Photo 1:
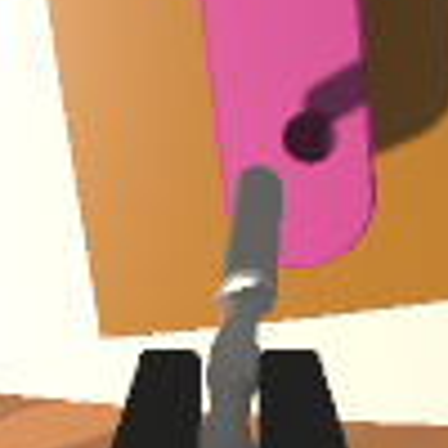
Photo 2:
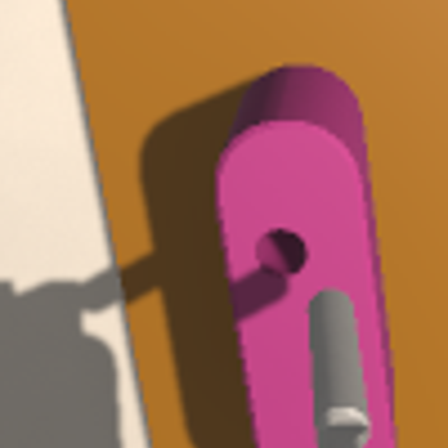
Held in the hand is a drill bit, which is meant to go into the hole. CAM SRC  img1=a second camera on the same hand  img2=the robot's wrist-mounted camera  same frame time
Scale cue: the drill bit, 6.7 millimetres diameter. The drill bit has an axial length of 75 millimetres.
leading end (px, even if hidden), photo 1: (258, 186)
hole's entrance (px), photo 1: (310, 137)
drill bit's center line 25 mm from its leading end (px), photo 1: (250, 265)
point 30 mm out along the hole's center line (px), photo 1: (328, 216)
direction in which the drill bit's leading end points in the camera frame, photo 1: [0.13, -0.24, 0.96]
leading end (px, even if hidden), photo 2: (330, 307)
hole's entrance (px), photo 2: (280, 253)
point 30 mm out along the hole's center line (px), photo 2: (264, 342)
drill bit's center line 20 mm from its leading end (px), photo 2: (337, 376)
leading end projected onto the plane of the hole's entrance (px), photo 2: (334, 254)
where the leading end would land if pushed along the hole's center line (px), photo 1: (253, 138)

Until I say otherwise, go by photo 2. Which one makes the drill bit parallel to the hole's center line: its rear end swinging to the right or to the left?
left

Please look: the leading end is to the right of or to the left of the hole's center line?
right

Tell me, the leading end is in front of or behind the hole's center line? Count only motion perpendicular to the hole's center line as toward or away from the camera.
in front

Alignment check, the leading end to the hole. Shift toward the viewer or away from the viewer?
away

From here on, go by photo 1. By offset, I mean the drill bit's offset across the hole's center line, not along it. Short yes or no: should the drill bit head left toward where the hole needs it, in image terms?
No
